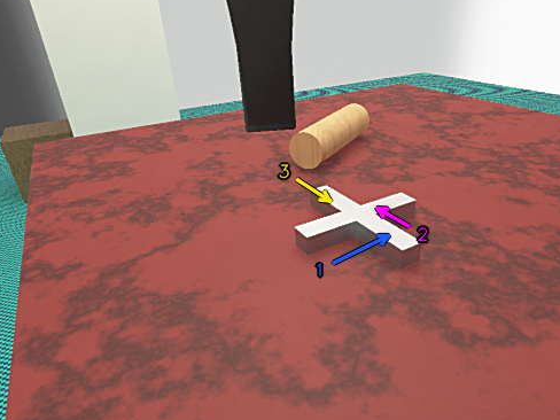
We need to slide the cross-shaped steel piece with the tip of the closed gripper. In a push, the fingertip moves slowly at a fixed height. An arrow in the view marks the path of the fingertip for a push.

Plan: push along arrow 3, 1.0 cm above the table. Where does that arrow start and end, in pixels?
From (297, 179) to (329, 200)

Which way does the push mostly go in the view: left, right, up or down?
right

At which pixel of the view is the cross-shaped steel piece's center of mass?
(358, 221)

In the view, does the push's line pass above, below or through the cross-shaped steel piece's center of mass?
Through it

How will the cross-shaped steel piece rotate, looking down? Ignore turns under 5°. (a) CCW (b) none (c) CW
b
